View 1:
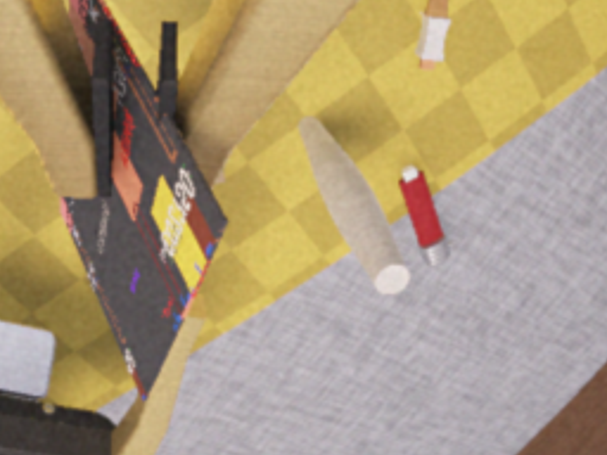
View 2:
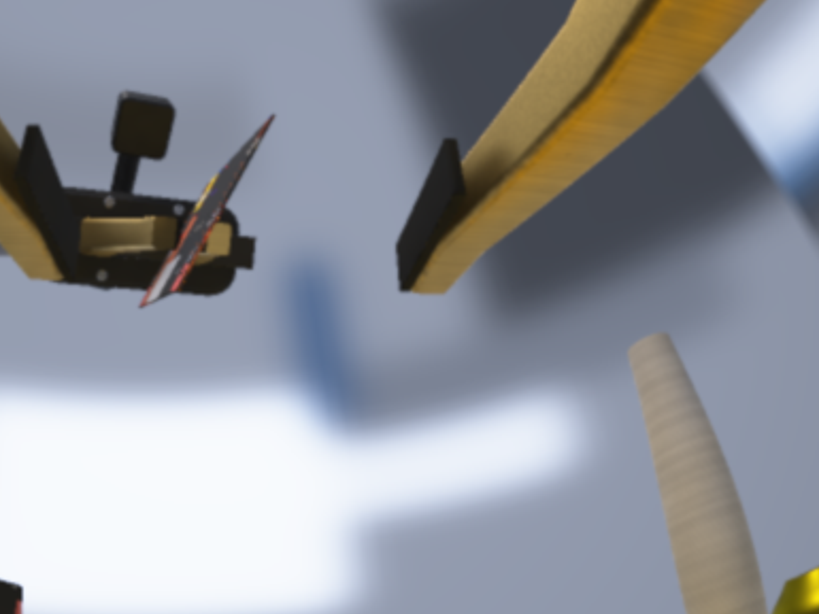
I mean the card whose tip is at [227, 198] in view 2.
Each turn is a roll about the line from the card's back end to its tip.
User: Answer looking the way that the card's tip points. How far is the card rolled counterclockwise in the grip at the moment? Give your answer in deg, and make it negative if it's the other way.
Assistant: 25
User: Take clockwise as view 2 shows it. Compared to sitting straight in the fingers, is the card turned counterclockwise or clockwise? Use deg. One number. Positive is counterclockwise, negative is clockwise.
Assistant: -25
